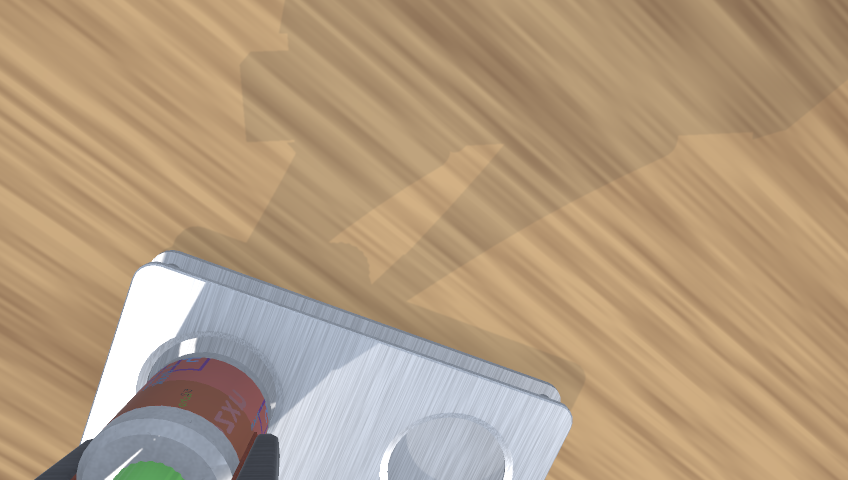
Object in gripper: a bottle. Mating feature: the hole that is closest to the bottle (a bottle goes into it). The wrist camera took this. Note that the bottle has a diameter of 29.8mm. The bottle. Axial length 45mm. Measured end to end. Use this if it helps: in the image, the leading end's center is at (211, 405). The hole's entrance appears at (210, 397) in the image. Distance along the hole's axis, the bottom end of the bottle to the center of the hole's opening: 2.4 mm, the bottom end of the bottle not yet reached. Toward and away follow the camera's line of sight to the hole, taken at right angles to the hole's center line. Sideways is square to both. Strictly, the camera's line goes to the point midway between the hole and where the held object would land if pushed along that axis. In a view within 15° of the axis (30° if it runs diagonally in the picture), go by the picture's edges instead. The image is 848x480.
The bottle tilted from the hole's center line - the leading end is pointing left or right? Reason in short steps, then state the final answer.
Leading end at (211, 405)
20 mm back along its center line: (178, 455)
If it were straight, that would be at (183, 455)
The difference has a component of 4.7 px left
At about 4.9 px/mm, that's 4.7 / 4.9 = 1.0 mm
Its rear end leans asin(1.0 / 20) = 3° that way, so its leading end points right
Answer: Right
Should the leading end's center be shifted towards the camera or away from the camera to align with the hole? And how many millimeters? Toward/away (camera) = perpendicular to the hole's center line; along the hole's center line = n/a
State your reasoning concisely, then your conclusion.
Leading end at (211, 405), hole at (210, 397)
Gap along the axis ≈ 2.4 mm
Pushed straight in, it lands at (214, 400)
Its miss has a component of 0.4 px away from the camera
Scale that way ≈ 3.71 px/mm
Offset = 0.4 / 3.71 = 0.1 mm
Answer: Towards, 0.1 mm
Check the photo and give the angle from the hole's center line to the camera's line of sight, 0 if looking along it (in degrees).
32°
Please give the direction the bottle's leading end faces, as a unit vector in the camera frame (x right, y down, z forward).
[-0.02, -0.23, 0.97]
